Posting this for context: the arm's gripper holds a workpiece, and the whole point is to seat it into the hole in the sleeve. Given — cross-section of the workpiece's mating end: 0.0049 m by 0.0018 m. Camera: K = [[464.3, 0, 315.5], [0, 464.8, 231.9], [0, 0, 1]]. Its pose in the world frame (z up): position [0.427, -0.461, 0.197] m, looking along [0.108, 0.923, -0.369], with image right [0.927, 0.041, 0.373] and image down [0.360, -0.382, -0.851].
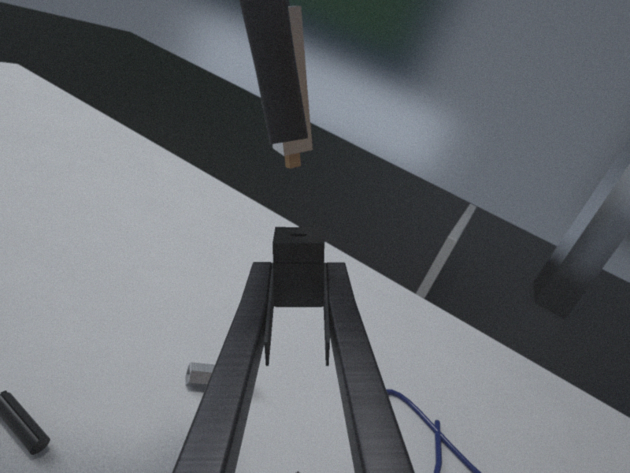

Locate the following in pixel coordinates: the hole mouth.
(298, 234)
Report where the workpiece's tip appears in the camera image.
(294, 166)
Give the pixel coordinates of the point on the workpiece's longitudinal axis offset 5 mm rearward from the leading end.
(292, 150)
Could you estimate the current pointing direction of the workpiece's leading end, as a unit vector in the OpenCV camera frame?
[0.07, 0.88, 0.46]
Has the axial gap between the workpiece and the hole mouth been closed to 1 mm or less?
No
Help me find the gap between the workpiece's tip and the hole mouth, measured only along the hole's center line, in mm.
22.8
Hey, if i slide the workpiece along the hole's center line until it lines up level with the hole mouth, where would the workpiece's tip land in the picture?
(294, 234)
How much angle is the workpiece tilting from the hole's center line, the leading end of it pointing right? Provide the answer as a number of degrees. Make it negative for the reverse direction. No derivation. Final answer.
5
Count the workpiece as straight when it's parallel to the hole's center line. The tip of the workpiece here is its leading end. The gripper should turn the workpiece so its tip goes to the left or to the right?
So the tip goes to the left.
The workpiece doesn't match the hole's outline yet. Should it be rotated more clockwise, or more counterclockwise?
It should be rotated more clockwise.
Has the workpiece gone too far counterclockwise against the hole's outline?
Yes
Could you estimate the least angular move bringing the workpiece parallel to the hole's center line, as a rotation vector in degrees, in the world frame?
[-4, 5, -2]
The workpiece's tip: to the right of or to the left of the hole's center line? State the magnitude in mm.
1.4 mm left
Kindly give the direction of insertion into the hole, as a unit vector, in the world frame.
[0.36, 0.01, -0.93]
